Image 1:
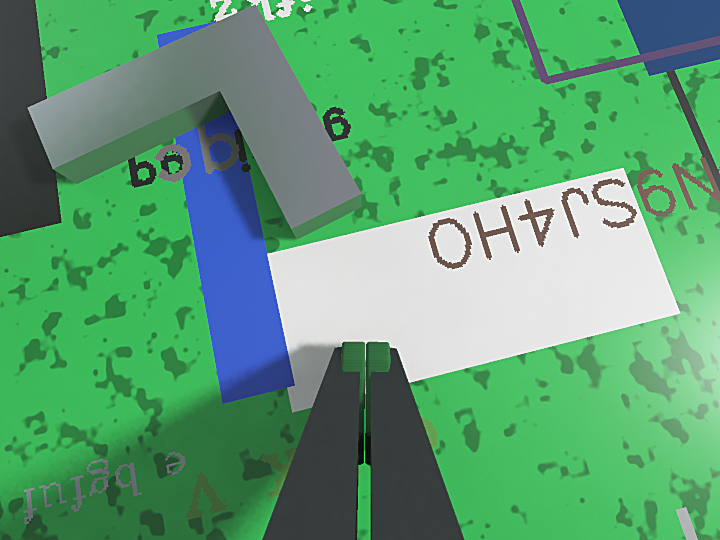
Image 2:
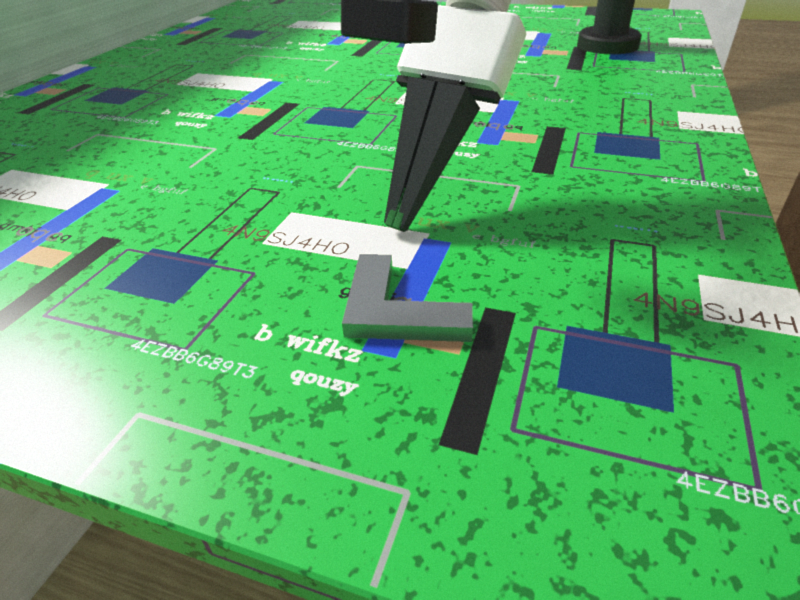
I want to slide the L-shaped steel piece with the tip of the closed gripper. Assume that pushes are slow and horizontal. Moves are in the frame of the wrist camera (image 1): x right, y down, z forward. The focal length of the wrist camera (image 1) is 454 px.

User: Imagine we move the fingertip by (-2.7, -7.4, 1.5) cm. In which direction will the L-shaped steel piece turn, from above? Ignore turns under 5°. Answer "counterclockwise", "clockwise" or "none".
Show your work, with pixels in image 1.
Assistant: The push goes from (365, 355) to (283, 122).
In image 1, it goes mostly up.
The center of mass is at (214, 115).
The push's line passes right of the center of mass.
Pushing up, right of the center of mass, turns it counterclockwise.
Answer: counterclockwise

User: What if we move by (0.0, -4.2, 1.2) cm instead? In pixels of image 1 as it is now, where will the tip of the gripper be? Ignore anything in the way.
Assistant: (365, 217)

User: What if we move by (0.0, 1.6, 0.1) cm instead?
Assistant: (365, 407)

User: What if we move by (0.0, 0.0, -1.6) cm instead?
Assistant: (366, 367)

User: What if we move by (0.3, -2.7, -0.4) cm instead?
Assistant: (376, 263)

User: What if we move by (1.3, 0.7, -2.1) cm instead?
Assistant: (419, 401)
